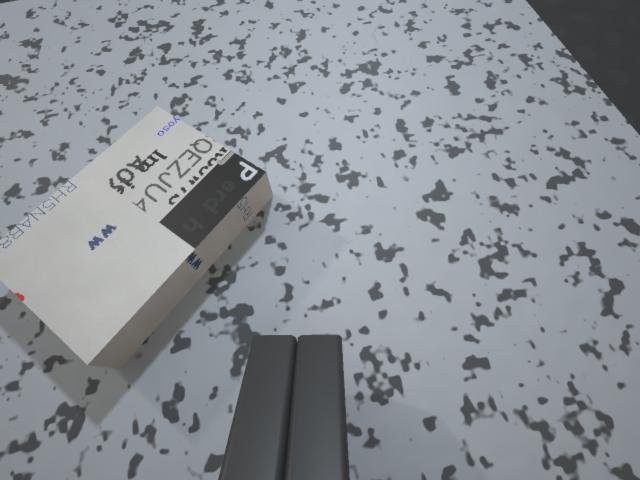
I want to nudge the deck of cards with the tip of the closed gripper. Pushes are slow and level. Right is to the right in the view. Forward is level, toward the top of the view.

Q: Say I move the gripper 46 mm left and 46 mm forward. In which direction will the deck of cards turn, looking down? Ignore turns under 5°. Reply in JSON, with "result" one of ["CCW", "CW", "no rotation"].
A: {"result": "CCW"}
